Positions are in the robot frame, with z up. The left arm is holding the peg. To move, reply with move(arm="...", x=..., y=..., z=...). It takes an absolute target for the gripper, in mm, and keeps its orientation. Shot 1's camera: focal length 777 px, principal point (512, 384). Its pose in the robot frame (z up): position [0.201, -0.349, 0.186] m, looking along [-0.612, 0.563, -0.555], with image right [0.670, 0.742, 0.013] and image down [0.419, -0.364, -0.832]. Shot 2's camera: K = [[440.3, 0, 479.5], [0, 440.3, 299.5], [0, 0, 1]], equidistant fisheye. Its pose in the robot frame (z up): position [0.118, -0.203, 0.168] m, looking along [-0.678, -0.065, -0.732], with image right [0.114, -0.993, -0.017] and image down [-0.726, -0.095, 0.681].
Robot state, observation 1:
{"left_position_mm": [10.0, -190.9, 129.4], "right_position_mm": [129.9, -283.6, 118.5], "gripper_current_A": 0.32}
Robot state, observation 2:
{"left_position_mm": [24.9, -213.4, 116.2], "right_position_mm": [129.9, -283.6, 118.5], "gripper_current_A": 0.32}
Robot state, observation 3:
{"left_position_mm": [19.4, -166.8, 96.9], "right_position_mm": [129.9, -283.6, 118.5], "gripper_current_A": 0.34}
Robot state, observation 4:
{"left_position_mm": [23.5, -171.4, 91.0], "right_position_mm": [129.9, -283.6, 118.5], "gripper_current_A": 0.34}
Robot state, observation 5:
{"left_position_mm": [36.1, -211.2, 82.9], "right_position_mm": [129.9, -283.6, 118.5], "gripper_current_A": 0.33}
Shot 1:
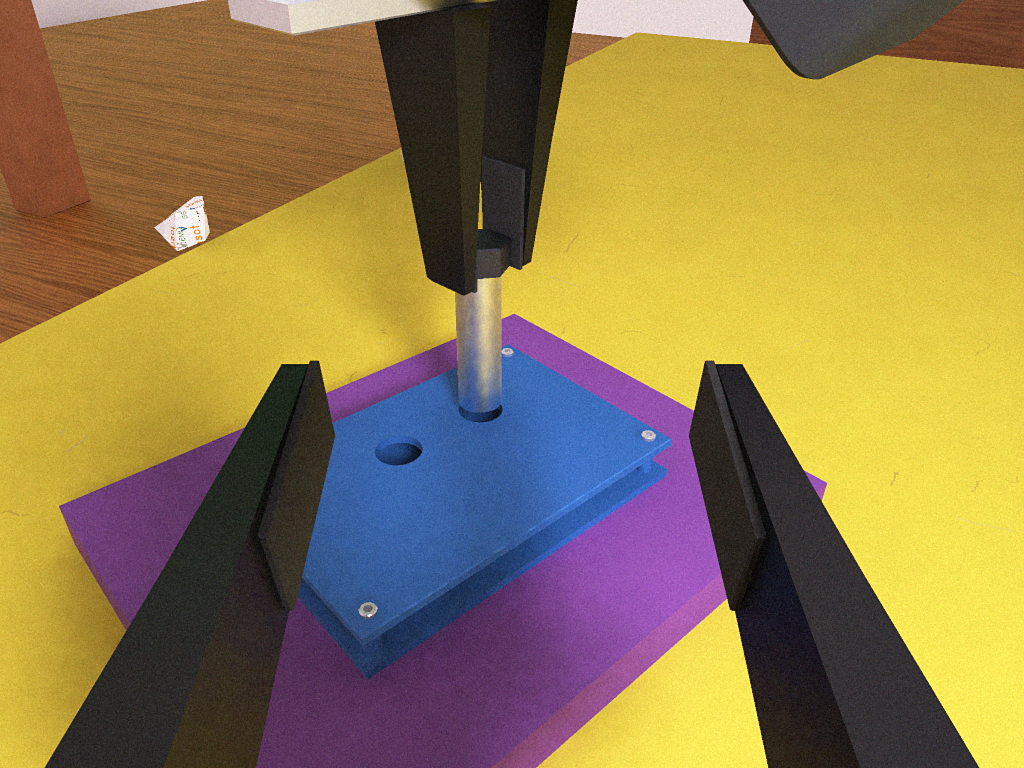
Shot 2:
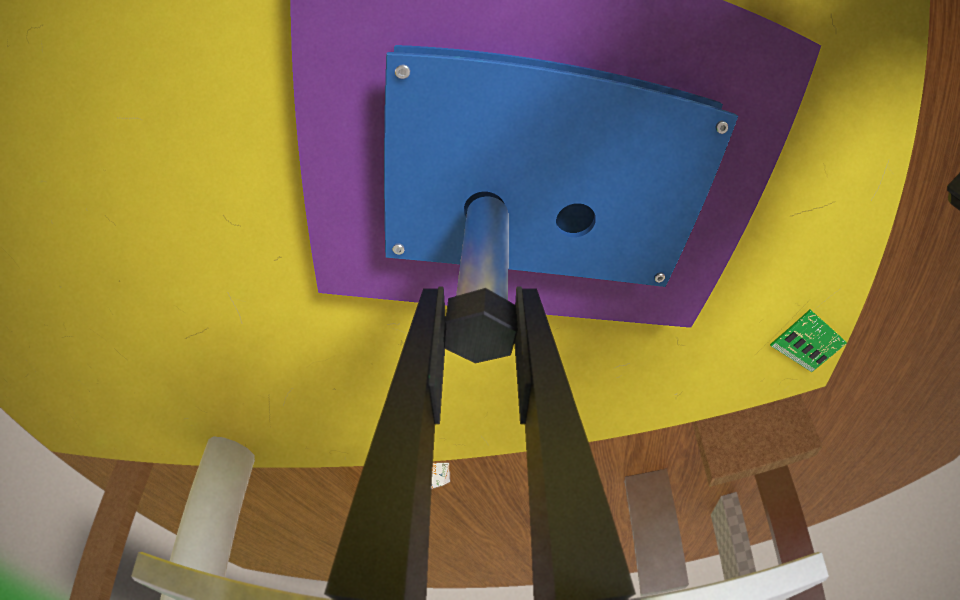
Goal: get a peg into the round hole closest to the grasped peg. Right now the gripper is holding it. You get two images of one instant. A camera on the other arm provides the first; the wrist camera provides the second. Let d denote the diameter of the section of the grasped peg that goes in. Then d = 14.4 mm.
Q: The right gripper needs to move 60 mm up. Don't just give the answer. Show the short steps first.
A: Now at [129.9, -283.6, 118.5]
Move by [0.0, 0.0, 60.0]
x: 129.9 + 0.0 = 129.9
y: -283.6 + 0.0 = -283.6
z: 118.5 + 60.0 = 178.5
So: move(arm="right", x=129.9, y=-283.6, z=178.5)

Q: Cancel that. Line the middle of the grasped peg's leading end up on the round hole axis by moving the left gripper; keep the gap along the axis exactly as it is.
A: move(arm="left", x=35.1, y=-210.3, z=82.9)

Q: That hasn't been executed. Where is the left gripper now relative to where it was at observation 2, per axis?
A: [11.2, 2.2, -33.3]
